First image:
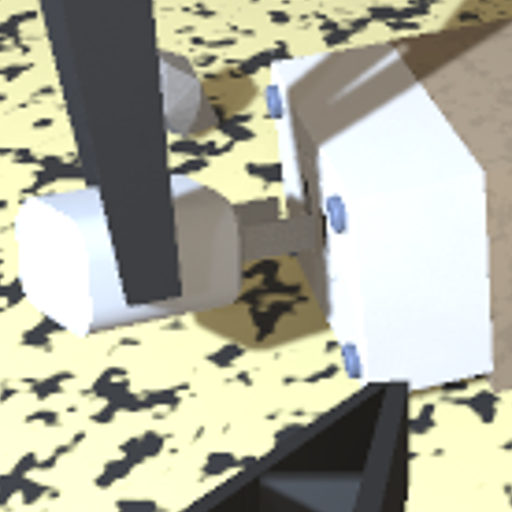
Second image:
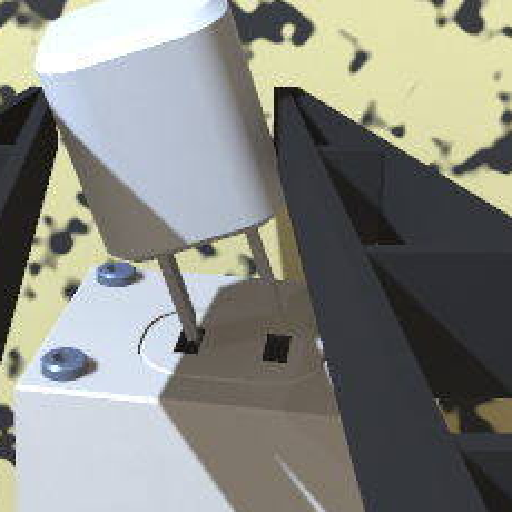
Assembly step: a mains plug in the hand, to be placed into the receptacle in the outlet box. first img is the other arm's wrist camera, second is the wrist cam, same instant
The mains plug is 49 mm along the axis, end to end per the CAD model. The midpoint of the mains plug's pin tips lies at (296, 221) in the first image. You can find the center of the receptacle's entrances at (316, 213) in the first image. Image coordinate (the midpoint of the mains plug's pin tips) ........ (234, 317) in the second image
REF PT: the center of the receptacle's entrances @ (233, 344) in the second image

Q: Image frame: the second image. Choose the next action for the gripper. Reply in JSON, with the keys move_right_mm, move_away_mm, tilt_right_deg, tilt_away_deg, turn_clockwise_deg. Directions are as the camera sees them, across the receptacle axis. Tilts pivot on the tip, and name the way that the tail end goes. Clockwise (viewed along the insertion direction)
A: {"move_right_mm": -0.1, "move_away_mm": -0.9, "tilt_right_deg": 18, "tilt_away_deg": 9, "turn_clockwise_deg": 11}
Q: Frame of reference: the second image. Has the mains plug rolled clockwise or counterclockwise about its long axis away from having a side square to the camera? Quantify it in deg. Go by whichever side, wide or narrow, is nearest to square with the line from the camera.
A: Clockwise, 7°
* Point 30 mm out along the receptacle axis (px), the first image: (154, 246)
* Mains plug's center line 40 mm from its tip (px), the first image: (94, 259)
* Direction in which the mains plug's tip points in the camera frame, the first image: [0.79, -0.20, 0.58]
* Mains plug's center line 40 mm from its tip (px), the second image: (147, 73)
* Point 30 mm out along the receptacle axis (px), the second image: (237, 145)
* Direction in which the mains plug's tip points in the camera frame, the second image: [0.30, 0.89, 0.34]
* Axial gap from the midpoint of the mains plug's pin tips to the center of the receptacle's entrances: 3.8 mm
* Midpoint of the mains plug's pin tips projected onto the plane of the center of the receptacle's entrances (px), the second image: (234, 341)
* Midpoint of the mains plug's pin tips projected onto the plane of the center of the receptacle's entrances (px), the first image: (316, 217)
